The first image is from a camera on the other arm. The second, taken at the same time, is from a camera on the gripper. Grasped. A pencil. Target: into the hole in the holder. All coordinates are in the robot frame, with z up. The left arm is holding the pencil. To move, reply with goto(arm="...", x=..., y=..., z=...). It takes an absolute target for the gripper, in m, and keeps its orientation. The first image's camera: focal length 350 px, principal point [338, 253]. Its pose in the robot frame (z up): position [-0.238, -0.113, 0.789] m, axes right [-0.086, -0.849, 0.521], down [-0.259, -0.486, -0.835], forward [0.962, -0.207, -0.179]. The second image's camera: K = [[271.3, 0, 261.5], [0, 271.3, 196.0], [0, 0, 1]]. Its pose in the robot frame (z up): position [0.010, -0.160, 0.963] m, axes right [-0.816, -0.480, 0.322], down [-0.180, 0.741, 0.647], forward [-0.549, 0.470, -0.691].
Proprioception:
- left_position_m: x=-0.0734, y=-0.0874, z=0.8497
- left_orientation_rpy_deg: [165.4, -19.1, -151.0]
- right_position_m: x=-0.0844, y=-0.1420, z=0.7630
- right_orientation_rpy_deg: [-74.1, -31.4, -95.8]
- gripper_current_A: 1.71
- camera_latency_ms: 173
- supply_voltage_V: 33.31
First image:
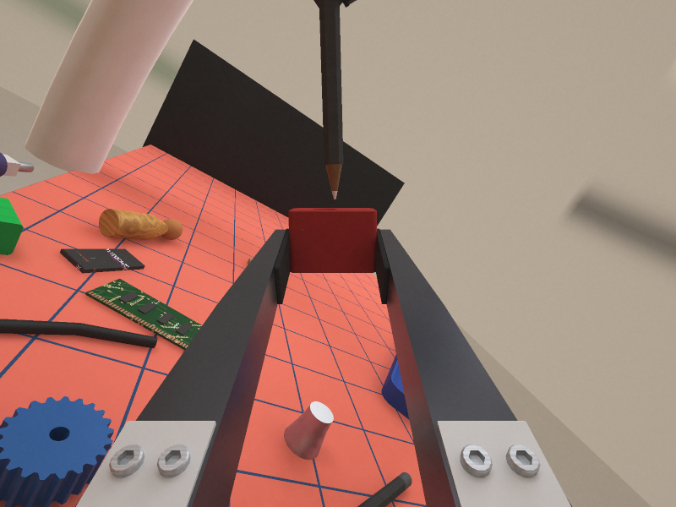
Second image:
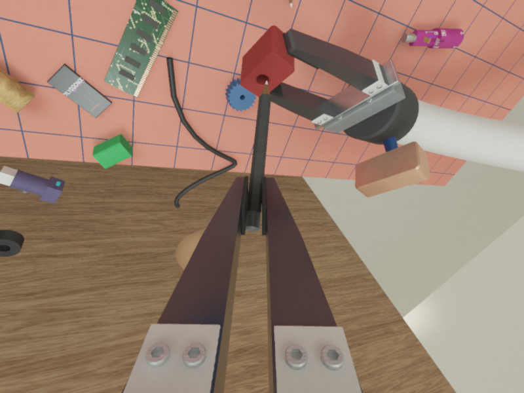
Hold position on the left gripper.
goto(arm="left", x=-0.0734, y=-0.0874, z=0.8497)
